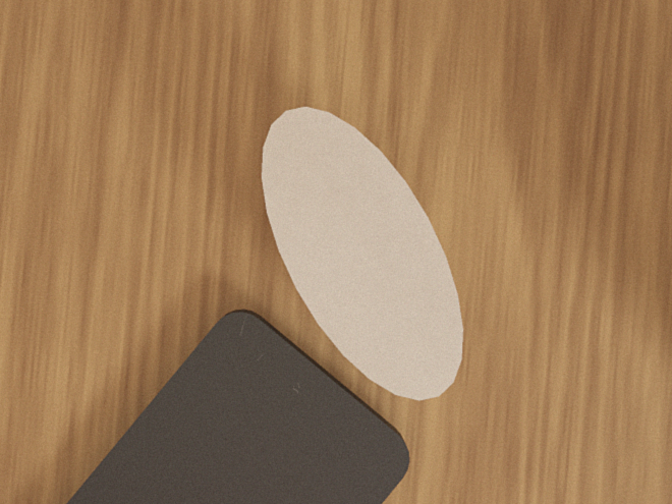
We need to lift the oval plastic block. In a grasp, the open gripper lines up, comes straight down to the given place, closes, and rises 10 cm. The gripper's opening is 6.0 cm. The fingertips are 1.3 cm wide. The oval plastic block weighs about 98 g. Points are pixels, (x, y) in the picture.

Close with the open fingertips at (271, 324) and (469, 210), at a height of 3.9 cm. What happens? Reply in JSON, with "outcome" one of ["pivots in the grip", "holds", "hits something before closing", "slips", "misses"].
{"outcome": "holds"}
